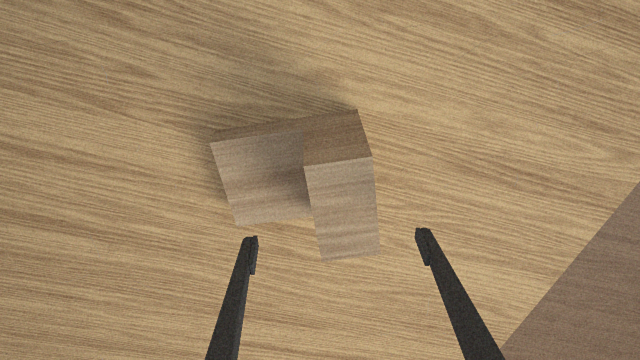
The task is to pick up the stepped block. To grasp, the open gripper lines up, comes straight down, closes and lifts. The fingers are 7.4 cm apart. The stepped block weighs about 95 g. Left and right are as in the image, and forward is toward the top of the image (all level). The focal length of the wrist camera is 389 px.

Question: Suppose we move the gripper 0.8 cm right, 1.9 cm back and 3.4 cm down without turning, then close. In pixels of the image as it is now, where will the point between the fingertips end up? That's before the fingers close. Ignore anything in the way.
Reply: (345, 222)

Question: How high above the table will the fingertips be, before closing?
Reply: 3.5 cm

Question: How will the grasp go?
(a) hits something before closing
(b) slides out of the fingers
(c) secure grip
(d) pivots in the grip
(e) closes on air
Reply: c

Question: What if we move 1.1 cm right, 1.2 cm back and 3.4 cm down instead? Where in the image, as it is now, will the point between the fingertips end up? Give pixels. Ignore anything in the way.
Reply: (351, 213)

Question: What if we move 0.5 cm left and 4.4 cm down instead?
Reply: (322, 186)

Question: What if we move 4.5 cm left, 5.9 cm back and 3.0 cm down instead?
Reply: (256, 282)

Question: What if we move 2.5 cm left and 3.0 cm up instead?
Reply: (280, 285)
